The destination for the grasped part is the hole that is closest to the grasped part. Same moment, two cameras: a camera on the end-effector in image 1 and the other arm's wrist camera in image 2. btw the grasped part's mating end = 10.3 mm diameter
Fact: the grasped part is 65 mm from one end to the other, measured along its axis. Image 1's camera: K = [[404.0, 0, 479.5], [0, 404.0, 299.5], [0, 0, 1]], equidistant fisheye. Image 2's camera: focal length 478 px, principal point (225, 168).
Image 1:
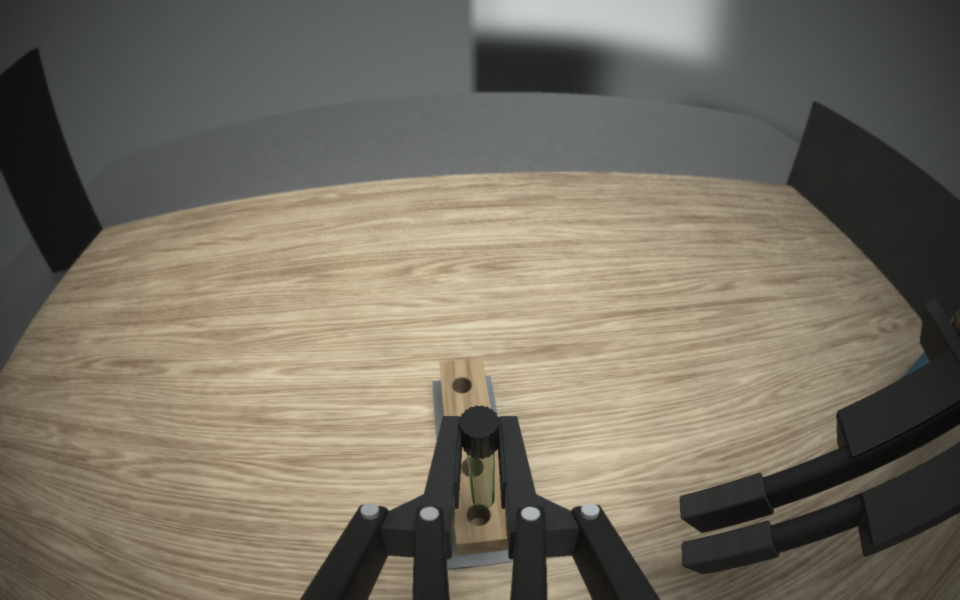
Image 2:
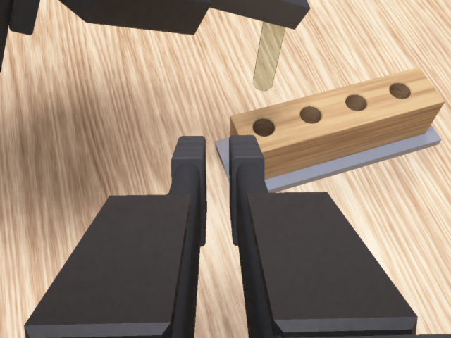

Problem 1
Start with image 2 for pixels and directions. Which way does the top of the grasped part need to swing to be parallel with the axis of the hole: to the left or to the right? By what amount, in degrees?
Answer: 4 degrees left

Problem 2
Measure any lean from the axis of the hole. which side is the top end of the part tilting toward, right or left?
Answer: right

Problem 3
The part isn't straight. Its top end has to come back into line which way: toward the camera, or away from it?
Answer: toward

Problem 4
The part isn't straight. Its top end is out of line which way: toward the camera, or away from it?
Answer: away

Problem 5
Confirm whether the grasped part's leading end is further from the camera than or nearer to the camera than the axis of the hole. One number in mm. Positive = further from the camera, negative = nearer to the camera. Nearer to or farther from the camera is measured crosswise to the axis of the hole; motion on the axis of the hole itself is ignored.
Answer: -3

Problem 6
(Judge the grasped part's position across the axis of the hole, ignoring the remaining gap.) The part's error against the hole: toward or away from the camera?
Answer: Toward

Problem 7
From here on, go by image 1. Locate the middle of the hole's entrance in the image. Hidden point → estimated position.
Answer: (478, 514)

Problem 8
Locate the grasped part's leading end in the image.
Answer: (483, 499)

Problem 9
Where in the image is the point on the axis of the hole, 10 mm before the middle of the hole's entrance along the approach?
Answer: (478, 509)

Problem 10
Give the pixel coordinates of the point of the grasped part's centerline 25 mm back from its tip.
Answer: (482, 475)

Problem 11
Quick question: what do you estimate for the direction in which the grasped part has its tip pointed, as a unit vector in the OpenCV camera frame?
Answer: [0.03, 0.78, 0.62]

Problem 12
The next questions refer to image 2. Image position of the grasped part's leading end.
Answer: (262, 84)

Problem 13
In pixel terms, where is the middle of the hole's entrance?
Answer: (263, 126)

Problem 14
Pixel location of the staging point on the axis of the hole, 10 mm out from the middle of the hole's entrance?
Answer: (265, 116)

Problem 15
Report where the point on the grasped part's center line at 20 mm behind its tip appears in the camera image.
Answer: (268, 54)

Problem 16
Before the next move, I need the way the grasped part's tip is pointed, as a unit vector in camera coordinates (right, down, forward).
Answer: [-0.08, 0.56, 0.83]

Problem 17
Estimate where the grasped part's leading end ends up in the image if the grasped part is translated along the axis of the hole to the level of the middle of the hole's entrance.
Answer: (257, 131)

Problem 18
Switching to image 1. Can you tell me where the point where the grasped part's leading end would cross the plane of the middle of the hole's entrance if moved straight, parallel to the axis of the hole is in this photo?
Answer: (482, 522)

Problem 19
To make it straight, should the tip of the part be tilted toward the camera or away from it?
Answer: The tip should be tilted 4° away from the camera.

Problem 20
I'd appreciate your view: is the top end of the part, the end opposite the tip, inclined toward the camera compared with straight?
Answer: No
